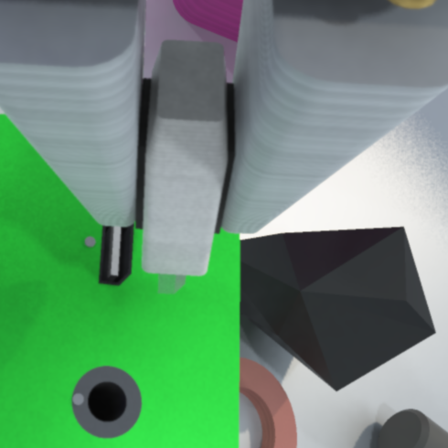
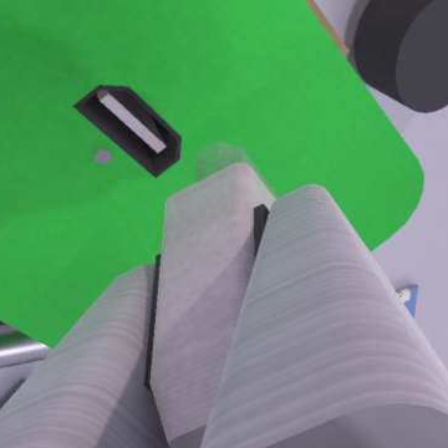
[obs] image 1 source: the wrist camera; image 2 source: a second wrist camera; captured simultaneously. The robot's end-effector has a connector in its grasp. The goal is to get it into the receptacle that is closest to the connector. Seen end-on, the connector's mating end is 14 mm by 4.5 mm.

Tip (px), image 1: [172, 259]
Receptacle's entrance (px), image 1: [117, 245]
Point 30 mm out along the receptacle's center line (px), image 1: [162, 184]
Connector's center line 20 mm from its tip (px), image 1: [180, 186]
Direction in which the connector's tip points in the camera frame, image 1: [-0.03, 0.54, 0.84]
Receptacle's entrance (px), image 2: [136, 128]
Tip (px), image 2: [248, 185]
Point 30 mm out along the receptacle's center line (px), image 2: [221, 300]
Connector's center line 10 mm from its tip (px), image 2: [248, 239]
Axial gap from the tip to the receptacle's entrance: 13 mm
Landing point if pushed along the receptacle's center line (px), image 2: [210, 119]
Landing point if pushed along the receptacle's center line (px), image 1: [151, 279]
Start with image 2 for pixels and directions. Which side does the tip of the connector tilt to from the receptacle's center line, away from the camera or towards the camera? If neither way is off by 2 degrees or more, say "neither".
Away
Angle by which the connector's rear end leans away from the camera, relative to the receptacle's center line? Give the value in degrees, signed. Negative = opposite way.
-12
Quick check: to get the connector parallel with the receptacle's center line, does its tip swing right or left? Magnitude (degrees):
17 degrees left
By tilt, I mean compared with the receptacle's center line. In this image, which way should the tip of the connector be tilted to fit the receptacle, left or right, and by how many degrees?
Left, 17 degrees
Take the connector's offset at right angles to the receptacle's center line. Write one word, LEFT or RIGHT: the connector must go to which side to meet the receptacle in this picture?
LEFT
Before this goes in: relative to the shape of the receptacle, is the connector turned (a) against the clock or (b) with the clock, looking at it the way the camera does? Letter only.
b
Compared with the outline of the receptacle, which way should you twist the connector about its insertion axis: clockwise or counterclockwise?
Twist it counterclockwise.
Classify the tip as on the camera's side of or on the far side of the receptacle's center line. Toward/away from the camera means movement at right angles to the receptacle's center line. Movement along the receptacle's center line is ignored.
Far side
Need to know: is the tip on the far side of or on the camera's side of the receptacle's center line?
Far side
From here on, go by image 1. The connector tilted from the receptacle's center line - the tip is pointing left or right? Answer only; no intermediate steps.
Right
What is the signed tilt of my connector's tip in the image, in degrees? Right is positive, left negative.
13°
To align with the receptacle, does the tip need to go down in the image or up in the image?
Up
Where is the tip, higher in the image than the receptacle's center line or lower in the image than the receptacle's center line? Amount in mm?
6 mm lower
